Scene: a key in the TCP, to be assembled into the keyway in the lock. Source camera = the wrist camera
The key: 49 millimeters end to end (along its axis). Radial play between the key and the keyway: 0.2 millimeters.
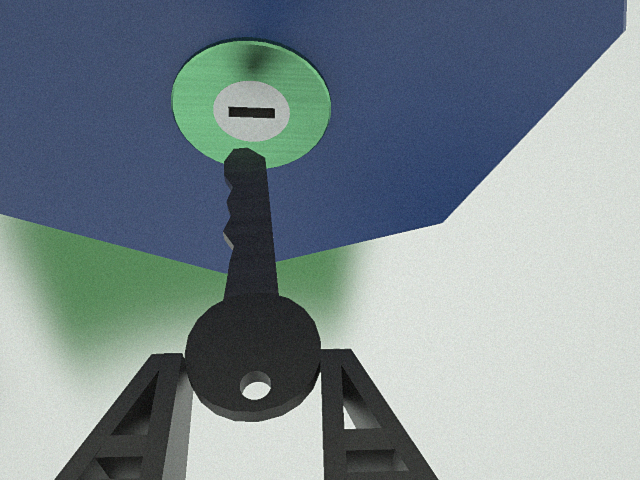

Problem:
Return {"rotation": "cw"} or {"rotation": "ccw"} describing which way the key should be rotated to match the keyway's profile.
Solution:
{"rotation": "cw"}
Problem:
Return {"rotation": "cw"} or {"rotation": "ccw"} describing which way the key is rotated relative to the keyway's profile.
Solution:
{"rotation": "ccw"}
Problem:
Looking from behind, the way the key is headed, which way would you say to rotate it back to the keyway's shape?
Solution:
Clockwise.
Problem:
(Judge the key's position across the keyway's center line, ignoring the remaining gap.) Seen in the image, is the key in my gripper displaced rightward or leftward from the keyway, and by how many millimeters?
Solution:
Leftward, 1.3 mm
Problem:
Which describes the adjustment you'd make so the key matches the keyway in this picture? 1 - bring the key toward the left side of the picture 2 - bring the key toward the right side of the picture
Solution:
2
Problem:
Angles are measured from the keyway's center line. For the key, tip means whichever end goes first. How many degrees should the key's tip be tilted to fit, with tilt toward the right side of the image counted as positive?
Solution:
6°
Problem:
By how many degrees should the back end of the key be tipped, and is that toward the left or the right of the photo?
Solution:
6°, toward the left.
